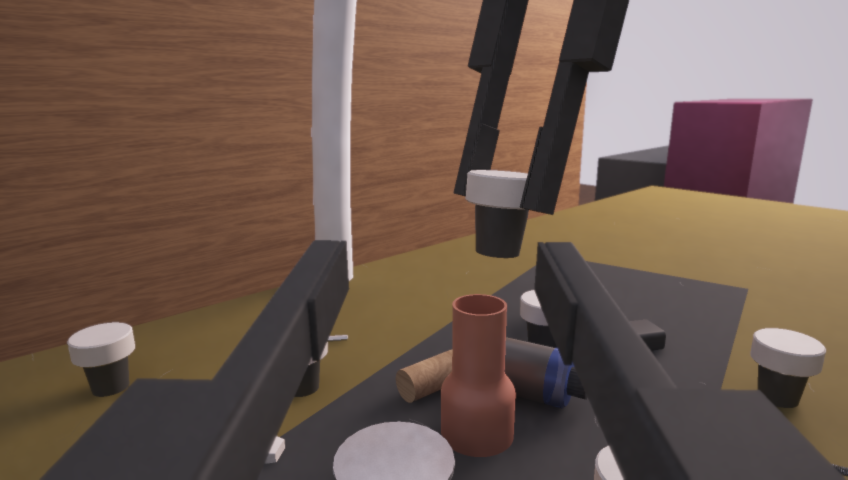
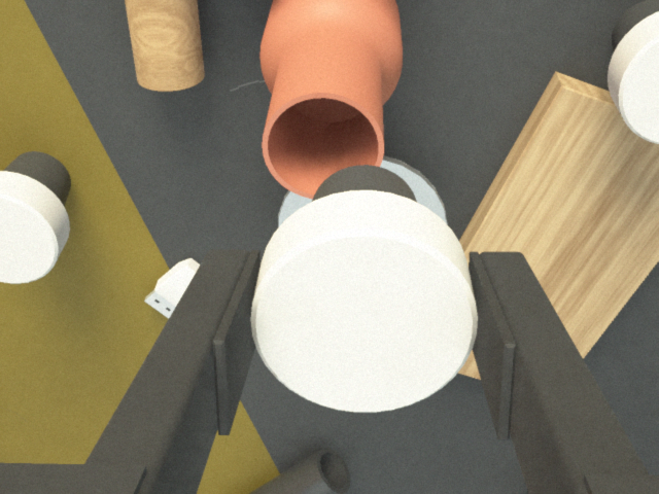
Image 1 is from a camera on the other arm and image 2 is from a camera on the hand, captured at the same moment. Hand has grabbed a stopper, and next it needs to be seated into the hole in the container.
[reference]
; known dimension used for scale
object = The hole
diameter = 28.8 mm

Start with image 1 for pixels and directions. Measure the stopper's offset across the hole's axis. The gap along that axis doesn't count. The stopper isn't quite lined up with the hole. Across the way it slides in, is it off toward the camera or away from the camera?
toward

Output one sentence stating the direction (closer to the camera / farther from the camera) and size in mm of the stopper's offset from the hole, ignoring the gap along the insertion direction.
The stopper is 5.9 mm closer to the camera.

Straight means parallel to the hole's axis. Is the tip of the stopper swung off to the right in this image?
No.

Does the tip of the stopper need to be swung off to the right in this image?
Yes.

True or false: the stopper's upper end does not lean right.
false

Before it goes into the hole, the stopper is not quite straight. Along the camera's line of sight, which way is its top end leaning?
Away from the camera

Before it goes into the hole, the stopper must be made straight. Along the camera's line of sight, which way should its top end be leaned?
Toward the camera

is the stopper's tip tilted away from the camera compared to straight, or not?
no

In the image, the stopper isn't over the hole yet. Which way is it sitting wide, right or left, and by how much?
Right, 9.4 mm
